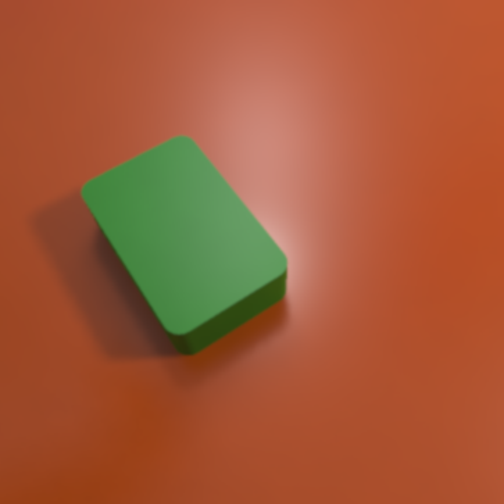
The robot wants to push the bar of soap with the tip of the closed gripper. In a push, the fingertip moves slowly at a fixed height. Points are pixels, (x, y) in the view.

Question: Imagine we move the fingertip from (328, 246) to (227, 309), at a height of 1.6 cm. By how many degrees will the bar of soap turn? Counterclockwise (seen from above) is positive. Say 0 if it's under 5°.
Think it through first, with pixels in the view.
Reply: In the view, it goes mostly left.
The center of mass is at (184, 240). Projected to the push's height, it's at (183, 235).
The push's line passes below the center of mass.
Pushing left, below the center of mass, turns it clockwise.
Answer: -34
